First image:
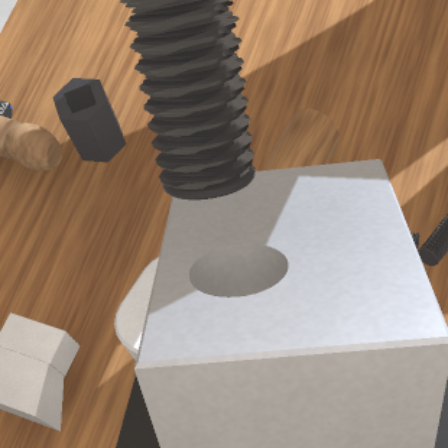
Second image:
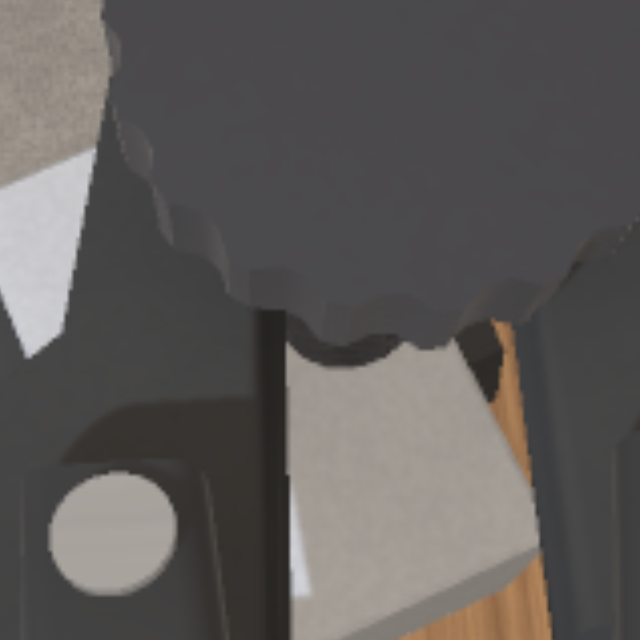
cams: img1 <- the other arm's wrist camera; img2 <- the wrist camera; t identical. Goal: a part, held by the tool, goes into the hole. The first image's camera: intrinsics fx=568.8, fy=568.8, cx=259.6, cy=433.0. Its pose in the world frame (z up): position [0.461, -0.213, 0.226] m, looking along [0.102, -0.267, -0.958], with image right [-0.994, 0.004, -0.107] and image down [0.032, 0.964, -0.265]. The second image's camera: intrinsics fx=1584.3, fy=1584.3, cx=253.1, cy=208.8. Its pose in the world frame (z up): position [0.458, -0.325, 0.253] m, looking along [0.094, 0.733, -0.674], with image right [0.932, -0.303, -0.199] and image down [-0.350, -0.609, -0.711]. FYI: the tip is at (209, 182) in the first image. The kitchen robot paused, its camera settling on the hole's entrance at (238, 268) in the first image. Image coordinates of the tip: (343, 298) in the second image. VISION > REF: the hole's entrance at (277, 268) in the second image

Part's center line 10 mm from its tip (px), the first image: (190, 69)
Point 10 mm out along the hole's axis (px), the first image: (225, 171)
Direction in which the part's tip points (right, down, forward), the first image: [0.11, 0.72, 0.68]
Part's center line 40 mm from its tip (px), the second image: (394, 60)
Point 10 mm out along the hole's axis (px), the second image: (274, 221)
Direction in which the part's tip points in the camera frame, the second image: [0.00, 0.30, 0.95]
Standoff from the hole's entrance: 7 mm
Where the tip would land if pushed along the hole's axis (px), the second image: (341, 326)
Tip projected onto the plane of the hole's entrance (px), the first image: (219, 243)

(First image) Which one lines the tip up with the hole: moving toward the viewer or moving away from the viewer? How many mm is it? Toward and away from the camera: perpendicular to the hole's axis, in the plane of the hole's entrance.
Toward, 6 mm

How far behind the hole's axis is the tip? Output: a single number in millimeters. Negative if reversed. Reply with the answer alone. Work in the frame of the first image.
6

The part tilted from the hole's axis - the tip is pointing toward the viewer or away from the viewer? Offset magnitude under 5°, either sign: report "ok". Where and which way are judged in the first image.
ok

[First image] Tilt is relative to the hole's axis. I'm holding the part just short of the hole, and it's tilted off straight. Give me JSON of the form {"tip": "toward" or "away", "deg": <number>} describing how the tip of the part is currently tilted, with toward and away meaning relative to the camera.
{"tip": "toward", "deg": 3}

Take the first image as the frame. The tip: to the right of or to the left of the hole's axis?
Left

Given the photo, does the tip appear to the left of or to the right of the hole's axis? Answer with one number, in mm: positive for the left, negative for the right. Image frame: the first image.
2

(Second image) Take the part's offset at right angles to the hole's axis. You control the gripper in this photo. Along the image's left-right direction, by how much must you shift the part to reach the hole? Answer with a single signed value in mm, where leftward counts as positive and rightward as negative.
+5 mm

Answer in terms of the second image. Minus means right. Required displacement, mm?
5 mm
